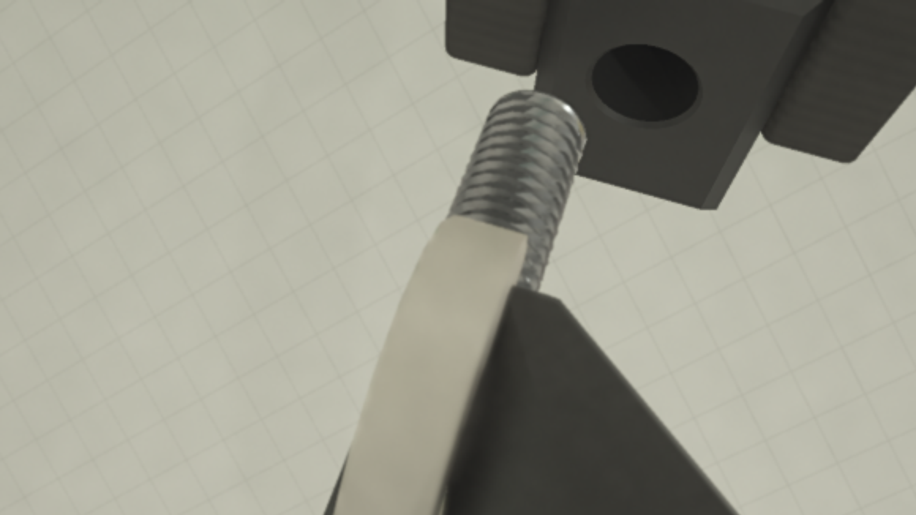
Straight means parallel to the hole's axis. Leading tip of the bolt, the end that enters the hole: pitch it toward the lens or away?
Toward the lens

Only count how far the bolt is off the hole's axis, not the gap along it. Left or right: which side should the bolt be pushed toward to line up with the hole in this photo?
right
